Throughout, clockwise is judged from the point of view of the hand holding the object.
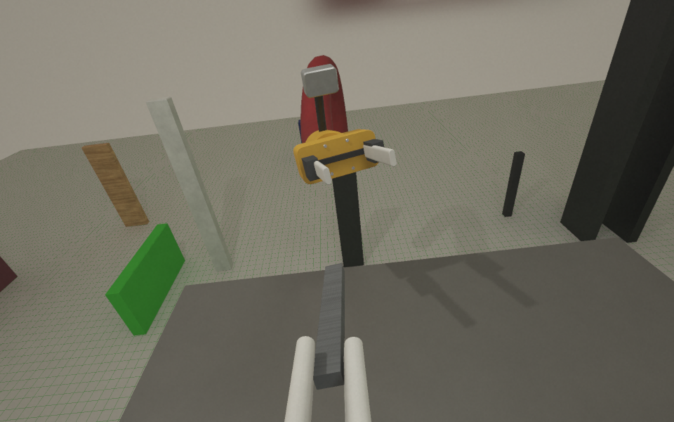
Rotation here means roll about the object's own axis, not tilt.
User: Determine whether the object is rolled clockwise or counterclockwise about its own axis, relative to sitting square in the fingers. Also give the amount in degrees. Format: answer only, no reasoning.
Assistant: 16 deg counterclockwise

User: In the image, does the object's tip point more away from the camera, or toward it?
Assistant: away
